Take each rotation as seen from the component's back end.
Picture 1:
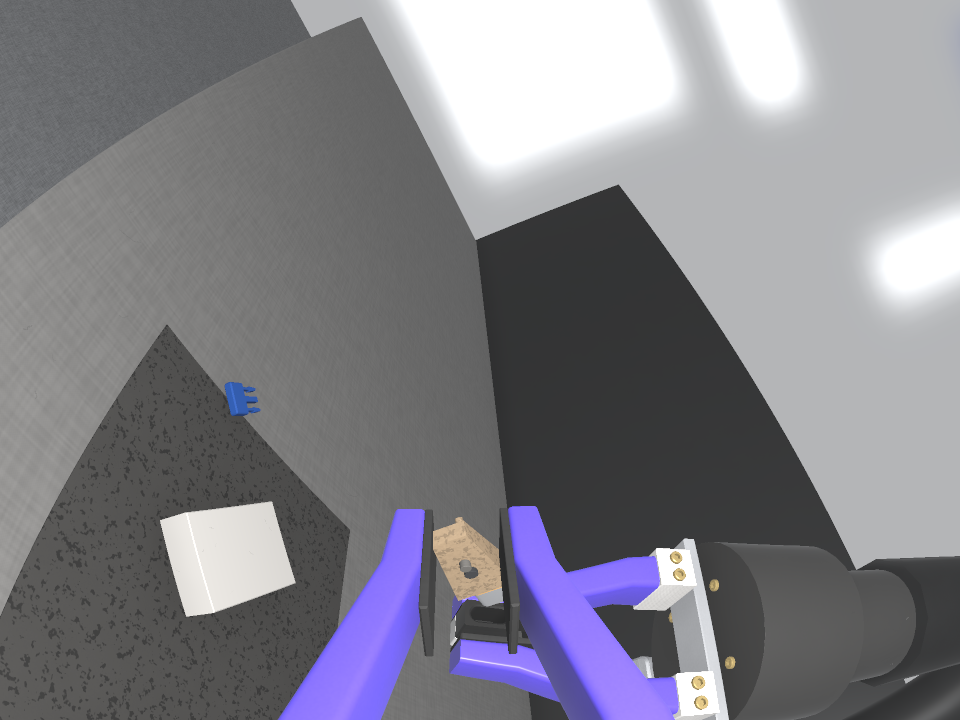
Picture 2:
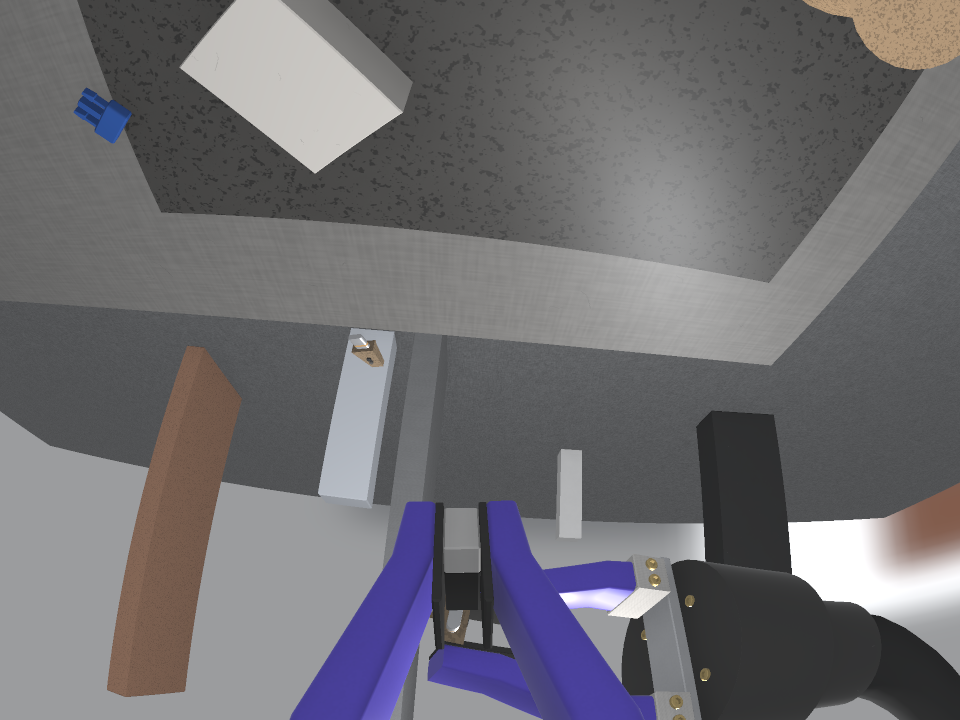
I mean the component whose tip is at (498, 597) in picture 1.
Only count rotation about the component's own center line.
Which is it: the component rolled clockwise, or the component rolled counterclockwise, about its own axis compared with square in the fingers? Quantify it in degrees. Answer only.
7.5° counterclockwise

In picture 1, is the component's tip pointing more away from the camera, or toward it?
away
